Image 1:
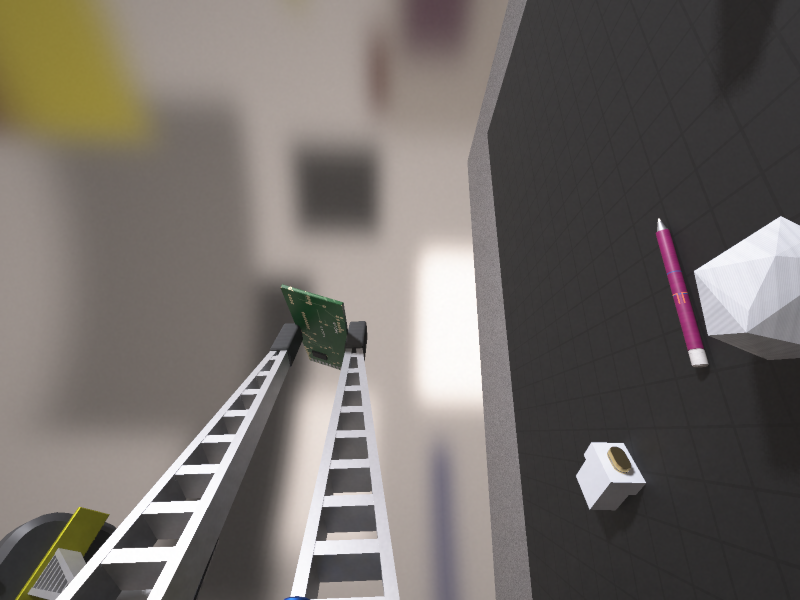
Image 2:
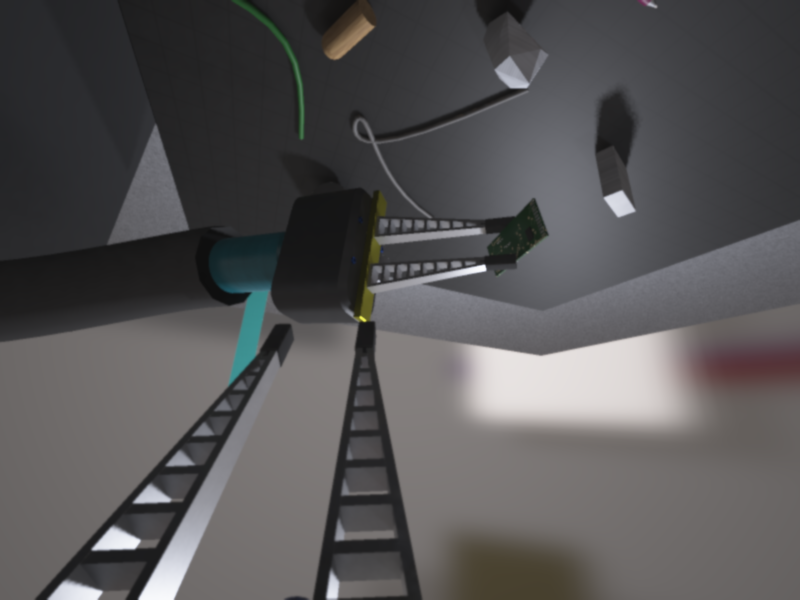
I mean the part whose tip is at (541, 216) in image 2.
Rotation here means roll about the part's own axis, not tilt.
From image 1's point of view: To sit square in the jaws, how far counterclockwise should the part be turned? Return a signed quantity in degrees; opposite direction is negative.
19

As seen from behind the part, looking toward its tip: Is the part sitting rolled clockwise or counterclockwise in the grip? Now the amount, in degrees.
clockwise, 19 deg
